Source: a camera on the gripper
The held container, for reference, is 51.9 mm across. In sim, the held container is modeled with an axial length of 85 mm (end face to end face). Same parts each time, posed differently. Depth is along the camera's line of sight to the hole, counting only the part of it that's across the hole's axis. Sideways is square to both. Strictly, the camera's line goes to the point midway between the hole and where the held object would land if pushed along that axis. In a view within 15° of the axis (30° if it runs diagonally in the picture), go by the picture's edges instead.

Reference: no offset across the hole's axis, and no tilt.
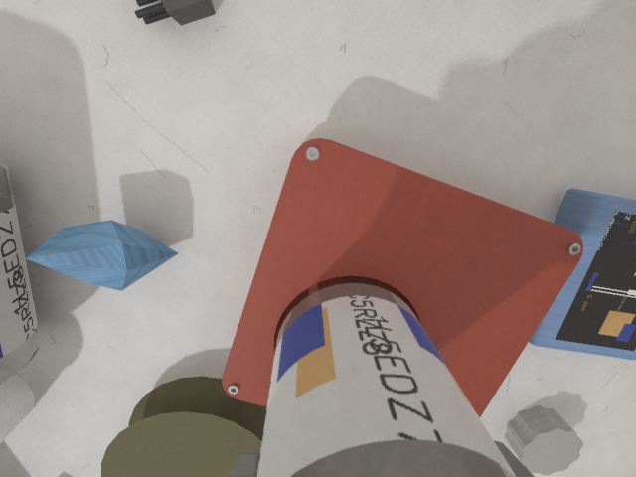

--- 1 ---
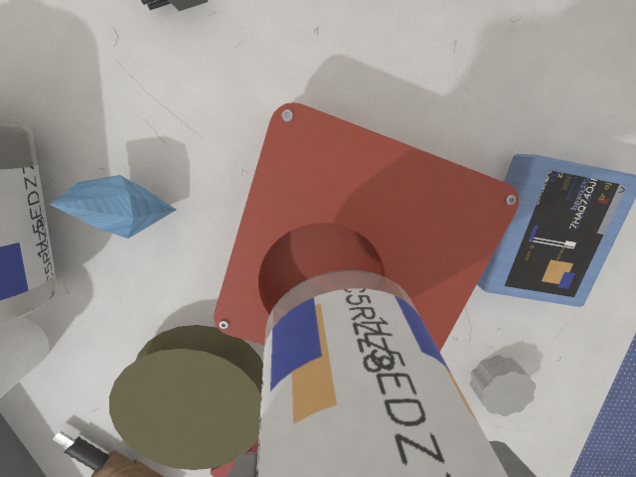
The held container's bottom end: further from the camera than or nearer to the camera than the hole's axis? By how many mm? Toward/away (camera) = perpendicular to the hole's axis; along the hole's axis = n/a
4.9 mm further

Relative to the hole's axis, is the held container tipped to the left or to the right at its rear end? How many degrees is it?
2 degrees right
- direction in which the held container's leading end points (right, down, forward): [-0.10, -0.49, 0.87]

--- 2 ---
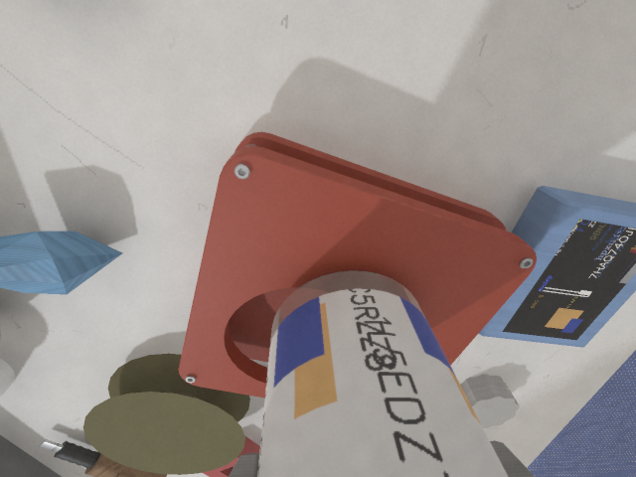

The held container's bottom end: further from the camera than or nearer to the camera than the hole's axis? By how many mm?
9.7 mm nearer

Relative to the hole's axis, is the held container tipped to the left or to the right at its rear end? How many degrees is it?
1 degree right
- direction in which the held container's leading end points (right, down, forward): [-0.06, -0.48, 0.88]

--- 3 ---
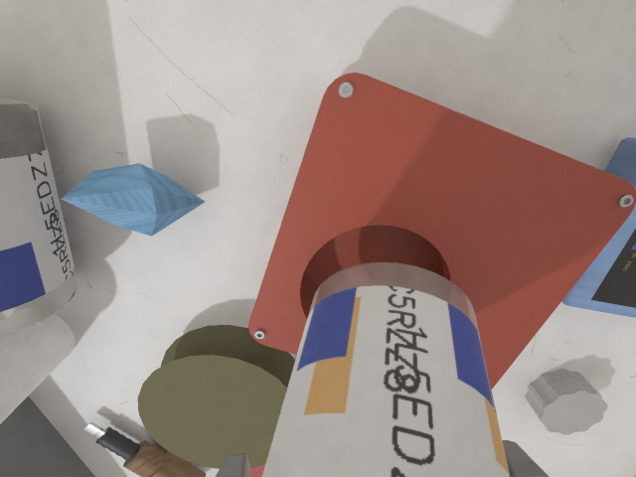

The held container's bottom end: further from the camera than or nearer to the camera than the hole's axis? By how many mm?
2.6 mm further

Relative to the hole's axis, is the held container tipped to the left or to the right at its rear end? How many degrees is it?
15 degrees left
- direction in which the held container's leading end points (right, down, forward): [0.21, -0.62, 0.75]

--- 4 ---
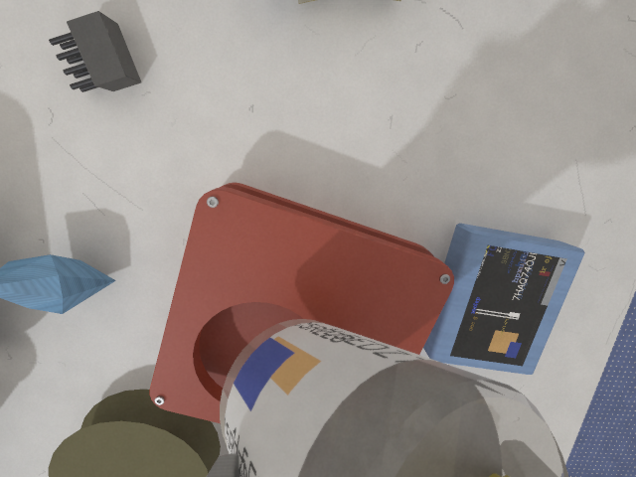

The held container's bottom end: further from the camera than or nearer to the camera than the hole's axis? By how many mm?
4.6 mm nearer

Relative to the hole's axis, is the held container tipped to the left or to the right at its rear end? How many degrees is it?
21 degrees right
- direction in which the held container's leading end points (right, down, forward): [-0.45, 0.09, 0.89]

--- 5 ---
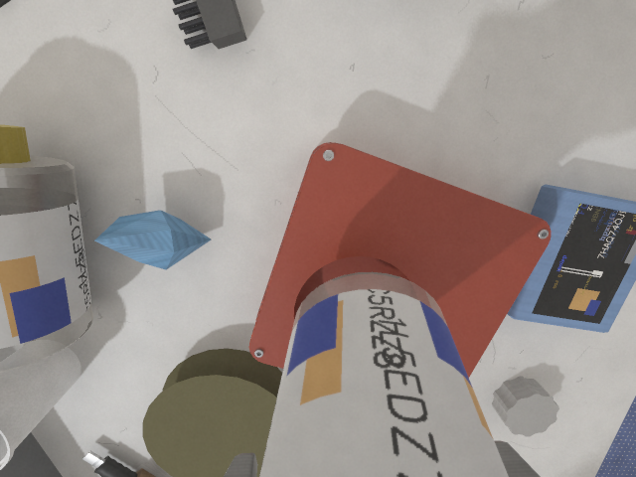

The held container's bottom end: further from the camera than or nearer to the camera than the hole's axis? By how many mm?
7.9 mm nearer

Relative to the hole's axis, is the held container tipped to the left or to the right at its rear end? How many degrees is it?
9 degrees left
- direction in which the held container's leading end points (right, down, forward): [0.09, -0.45, 0.89]

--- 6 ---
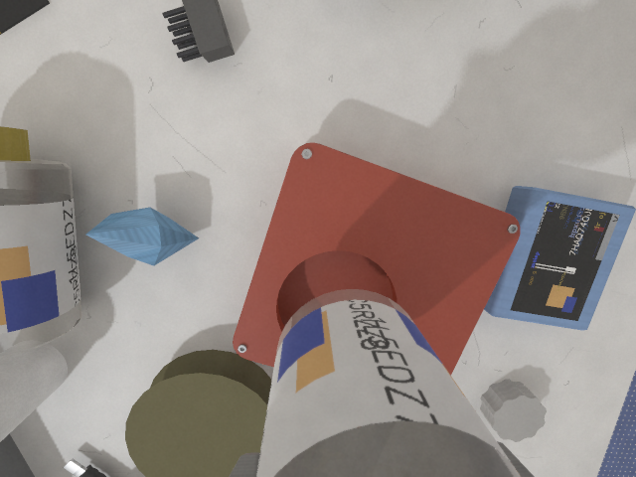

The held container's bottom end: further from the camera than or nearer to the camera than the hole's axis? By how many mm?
4.5 mm further

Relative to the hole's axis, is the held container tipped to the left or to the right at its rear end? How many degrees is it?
0 degrees
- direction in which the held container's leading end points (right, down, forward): [-0.04, -0.22, 0.97]

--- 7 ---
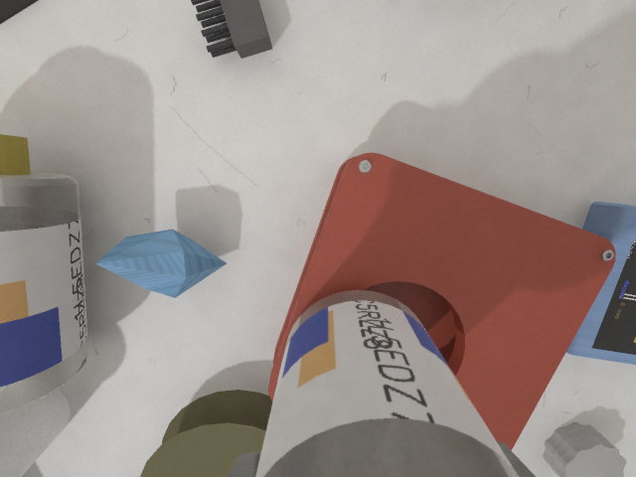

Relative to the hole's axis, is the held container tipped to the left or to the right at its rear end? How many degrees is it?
3 degrees left
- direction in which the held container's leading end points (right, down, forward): [0.02, -0.21, 0.98]
